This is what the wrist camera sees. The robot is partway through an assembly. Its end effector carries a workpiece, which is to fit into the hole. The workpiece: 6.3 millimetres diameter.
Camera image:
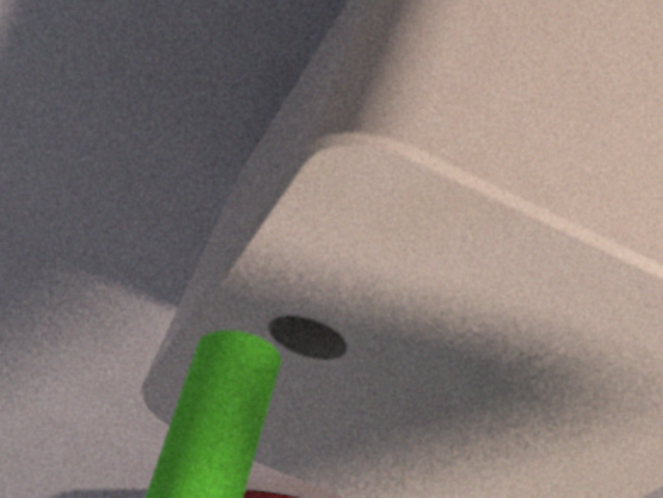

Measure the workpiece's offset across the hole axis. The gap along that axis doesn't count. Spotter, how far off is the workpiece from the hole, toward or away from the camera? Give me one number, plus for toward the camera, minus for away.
+9.1 mm
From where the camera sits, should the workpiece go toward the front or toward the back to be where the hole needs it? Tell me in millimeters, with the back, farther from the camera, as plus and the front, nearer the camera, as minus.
+9.1 mm
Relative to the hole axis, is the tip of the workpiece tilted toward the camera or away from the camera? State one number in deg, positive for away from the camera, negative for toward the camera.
+6
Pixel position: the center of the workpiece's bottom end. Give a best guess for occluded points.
[239, 354]
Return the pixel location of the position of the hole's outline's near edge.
[315, 320]
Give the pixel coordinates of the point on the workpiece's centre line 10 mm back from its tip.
[199, 481]
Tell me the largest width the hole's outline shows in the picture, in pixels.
82
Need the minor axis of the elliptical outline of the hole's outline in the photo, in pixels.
37
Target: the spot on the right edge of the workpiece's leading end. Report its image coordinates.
[280, 365]
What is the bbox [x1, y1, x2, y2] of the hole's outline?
[268, 315, 347, 359]
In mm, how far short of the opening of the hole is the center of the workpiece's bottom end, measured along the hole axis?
7.4 mm
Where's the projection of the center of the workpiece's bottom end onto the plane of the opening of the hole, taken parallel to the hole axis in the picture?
[274, 270]
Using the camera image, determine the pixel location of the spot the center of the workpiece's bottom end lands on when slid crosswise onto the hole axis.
[277, 420]
